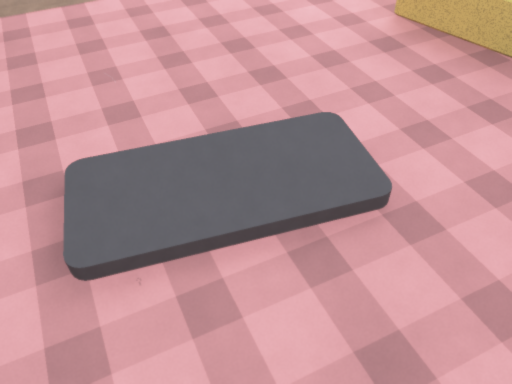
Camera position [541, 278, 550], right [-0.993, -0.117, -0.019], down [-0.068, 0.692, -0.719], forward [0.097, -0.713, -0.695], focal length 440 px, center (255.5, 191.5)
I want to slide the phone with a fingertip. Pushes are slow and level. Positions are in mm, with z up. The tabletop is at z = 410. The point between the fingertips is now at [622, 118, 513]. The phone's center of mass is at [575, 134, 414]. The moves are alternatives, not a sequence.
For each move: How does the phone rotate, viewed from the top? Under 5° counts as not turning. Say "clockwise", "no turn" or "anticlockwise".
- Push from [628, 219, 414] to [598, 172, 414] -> clockwise
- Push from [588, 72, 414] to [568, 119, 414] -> clockwise
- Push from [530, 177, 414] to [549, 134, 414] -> anticlockwise
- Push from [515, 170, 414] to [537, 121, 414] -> anticlockwise
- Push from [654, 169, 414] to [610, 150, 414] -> no turn
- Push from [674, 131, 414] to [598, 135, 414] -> no turn
